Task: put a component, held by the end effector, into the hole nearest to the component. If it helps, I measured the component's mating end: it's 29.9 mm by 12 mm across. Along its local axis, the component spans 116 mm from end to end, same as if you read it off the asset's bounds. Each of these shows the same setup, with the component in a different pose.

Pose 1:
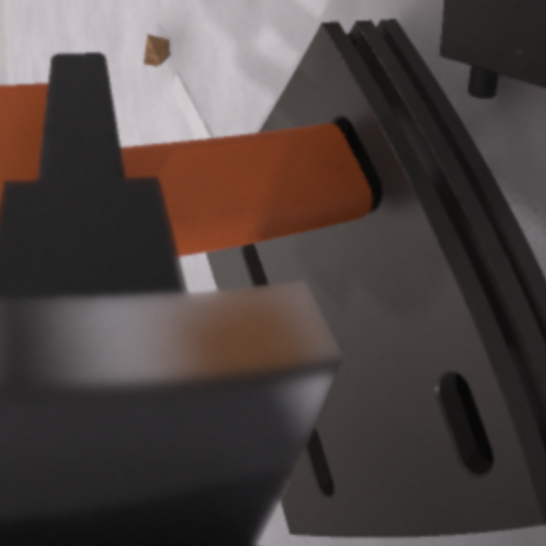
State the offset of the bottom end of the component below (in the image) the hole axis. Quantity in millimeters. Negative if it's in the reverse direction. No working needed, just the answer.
+1
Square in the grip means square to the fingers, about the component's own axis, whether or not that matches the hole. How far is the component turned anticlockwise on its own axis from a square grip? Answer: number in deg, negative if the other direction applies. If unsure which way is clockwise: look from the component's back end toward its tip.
-29
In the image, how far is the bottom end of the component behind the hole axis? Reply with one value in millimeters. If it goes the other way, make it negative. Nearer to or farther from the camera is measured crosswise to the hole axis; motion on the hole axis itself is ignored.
-3
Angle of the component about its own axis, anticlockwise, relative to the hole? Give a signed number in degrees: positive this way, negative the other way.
+1

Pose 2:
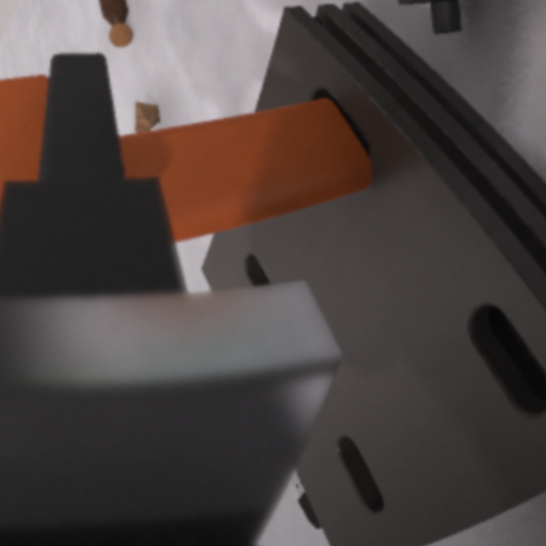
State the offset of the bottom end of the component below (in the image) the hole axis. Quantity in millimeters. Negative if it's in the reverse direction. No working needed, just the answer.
+4
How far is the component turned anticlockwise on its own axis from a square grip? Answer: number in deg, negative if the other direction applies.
-27
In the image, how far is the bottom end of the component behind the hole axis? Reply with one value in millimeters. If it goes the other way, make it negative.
-3
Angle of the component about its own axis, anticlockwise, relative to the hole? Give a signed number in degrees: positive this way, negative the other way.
-10

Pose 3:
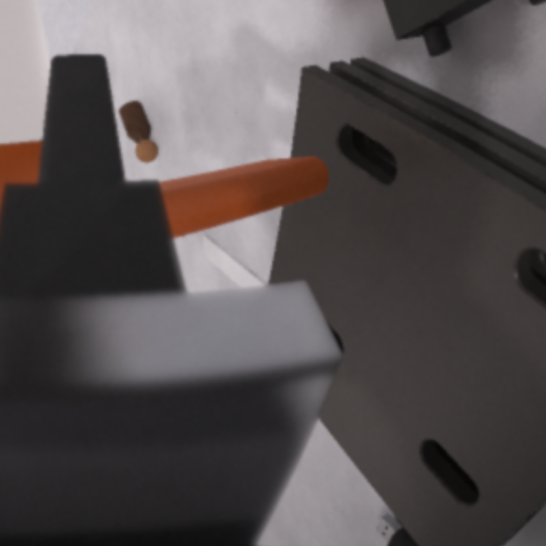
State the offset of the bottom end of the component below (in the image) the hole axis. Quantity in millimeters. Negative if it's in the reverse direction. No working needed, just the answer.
+1
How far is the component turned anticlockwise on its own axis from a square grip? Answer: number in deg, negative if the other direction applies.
+25
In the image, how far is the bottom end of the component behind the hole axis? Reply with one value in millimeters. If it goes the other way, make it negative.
+7
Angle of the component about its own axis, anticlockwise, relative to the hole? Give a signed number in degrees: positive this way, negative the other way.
+27
